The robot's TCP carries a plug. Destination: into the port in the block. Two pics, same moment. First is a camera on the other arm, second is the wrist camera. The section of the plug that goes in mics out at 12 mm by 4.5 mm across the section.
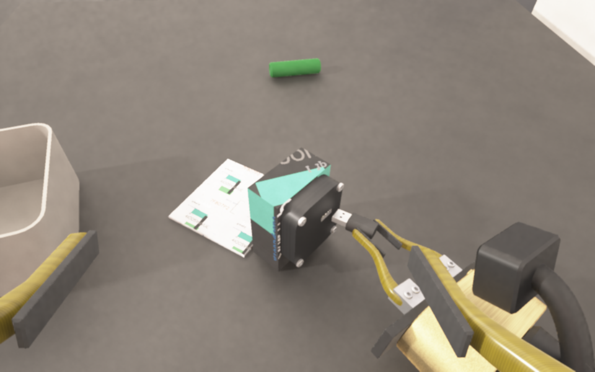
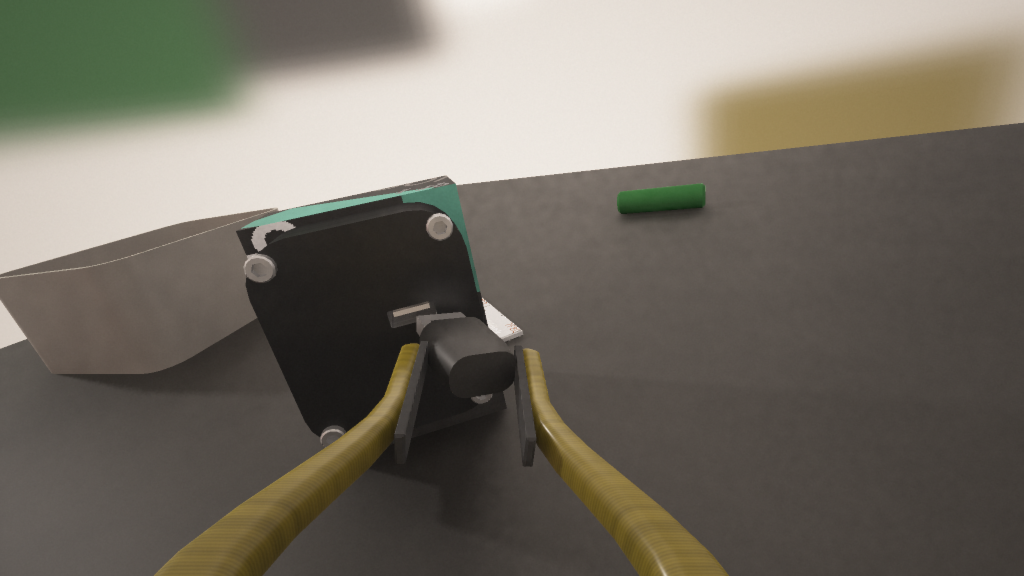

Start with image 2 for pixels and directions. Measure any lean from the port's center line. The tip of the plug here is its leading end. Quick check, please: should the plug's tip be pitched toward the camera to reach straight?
Yes
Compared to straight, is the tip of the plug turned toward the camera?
No
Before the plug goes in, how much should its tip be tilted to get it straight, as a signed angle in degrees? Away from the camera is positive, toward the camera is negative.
-3°
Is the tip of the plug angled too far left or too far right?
Too far left
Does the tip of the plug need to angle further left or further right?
Further right
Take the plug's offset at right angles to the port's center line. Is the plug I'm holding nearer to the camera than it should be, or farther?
It's farther than it should be.
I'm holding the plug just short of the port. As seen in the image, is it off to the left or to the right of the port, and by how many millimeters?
To the right, 6.6 mm
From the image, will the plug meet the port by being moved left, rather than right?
Yes
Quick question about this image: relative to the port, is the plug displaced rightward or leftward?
It's displaced rightward.
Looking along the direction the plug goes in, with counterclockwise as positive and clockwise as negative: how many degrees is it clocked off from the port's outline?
-15°
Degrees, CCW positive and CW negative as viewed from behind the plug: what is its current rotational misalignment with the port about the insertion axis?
-15°
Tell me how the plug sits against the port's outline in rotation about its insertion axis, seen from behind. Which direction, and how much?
Clockwise, 15 degrees
